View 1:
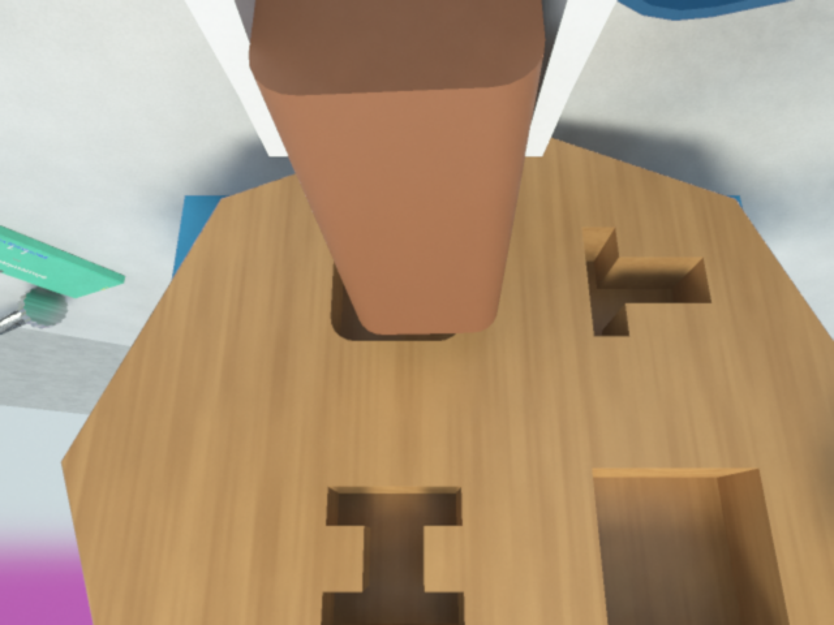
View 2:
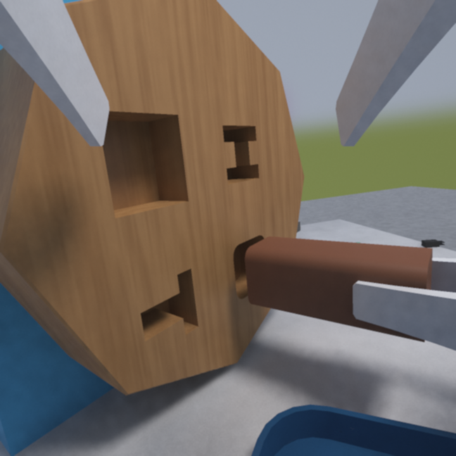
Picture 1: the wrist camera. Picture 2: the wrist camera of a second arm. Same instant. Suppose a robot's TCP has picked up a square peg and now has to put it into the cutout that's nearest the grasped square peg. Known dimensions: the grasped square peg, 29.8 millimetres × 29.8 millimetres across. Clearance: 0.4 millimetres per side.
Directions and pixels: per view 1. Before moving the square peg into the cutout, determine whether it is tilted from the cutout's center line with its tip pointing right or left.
Right
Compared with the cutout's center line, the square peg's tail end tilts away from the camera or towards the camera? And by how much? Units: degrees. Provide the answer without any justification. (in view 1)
0 degrees
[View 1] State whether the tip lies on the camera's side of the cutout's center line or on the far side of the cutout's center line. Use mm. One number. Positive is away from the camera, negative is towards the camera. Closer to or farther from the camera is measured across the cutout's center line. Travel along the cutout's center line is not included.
-2.6
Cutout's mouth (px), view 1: [397, 279]
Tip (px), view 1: [427, 268]
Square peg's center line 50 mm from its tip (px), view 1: [410, 119]
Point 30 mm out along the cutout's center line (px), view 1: [392, 215]
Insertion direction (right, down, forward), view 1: [0.00, 0.36, 0.93]
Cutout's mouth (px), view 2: [251, 266]
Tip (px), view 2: [261, 269]
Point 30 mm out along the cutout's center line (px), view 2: [301, 274]
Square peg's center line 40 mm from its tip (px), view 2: [340, 280]
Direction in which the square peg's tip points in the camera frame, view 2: [-0.81, -0.05, 0.58]
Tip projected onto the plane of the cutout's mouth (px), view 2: [244, 266]
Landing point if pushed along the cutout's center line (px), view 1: [426, 289]
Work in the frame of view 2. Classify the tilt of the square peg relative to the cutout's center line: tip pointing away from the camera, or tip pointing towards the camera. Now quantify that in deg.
Towards, 3 degrees
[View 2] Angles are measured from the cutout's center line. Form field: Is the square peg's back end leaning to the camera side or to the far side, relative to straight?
The back end leans 3° to the far side.
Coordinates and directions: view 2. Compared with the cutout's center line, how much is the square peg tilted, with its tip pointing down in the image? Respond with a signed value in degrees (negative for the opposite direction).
+2
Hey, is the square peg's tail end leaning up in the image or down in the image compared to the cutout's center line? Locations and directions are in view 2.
Up
